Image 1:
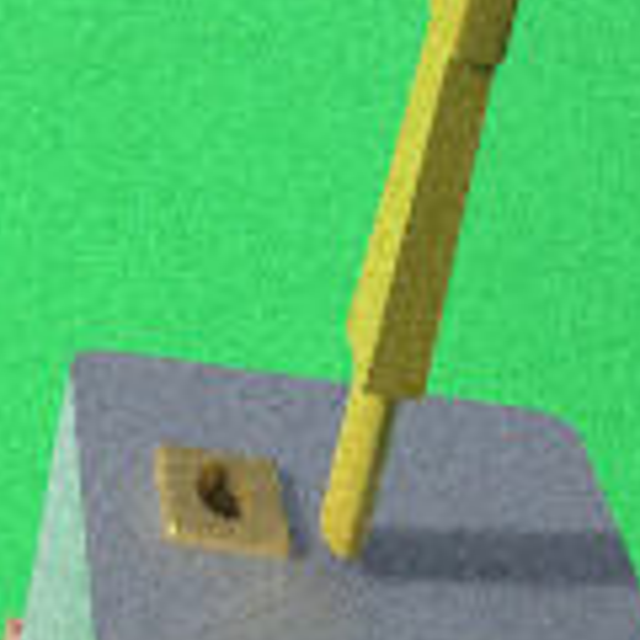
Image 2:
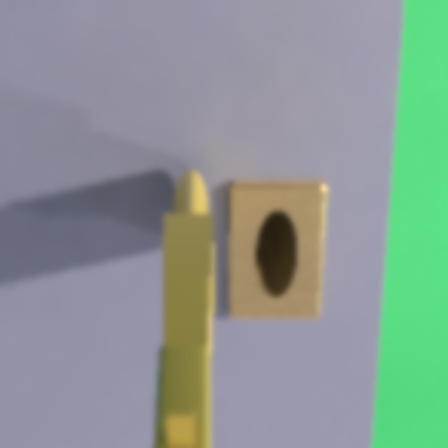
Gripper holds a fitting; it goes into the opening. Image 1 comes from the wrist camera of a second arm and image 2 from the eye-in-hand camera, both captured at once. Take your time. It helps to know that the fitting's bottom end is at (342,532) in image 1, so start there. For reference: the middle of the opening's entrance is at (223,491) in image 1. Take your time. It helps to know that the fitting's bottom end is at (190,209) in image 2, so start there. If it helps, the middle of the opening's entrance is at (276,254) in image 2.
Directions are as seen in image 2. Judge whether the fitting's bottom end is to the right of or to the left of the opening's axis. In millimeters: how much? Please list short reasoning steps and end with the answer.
Tip at (190,209), opening at (276,254)
Gap along the axis ≈ 0.4 mm
Pushed straight in, it lands at (190,207)
Its miss has a component of 82.5 px to the left
Scale that way ≈ 9.27 px/mm
Offset = 82.5 / 9.27 = 8.9 mm
Final answer: left, 8.9 mm
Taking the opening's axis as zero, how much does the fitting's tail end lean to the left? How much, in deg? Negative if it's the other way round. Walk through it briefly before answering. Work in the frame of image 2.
Tip at (190,209)
30 mm back along its center line: (186,331)
If it were straight, that would be at (192,338)
The difference has a component of 5.7 px to the left
At about 10.97 px/mm, that's 5.7 / 10.97 = 0.5 mm
Its tail end leans asin(0.5 / 30) = 1° that way, so its tip points to the right
Final answer: 1
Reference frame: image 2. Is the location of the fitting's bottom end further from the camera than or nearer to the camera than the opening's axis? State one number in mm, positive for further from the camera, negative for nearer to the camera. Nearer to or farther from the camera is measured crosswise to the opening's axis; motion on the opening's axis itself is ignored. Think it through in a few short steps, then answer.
Image 2: tip at (190,209), opening at (276,254)
Image 1: tip at (342,532), opening at (223,491)
Let g be the gap along the axis, d the offset away from image 2's camera, and s the offset to the right in image 2
s ≈ -8.9 mm
In image 2 it looks -6.0 mm out along the axis: 0.41 g + 0.91 d + 0.05 s = -6.0
In image 1 it looks -1.3 mm out along the axis: 0.9 g + 0.43 d - 0.11 s = -1.3
Solving: g = 0.5 mm, d = -6.3 mm
Final answer: -6.3
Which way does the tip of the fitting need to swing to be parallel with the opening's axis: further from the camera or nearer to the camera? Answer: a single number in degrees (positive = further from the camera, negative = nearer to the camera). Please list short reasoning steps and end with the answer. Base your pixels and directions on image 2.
Tip at (190,209)
30 mm back along its center line: (186,331)
If it were straight, that would be at (192,338)
The difference has a component of 6.6 px nearer to the camera
At about 9.82 px/mm, that's 6.6 / 9.82 = 0.7 mm
Its tail end leans asin(0.7 / 30) = 1° that way, so its tip points further from the camera
Final answer: -1
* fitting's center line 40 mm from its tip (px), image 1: (449,98)
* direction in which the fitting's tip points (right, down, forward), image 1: [-0.11, 0.91, 0.39]
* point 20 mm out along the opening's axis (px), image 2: (287,338)
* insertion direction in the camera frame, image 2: [0.00, -0.53, 0.85]
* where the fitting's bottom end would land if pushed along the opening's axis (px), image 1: (341,537)
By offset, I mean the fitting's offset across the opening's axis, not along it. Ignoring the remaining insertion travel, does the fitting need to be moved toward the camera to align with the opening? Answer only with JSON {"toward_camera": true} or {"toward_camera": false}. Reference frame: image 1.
{"toward_camera": false}
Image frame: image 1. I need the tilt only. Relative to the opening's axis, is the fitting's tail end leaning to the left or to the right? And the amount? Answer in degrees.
right, 1 degree
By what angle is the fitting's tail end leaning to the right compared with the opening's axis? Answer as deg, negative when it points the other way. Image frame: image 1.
1
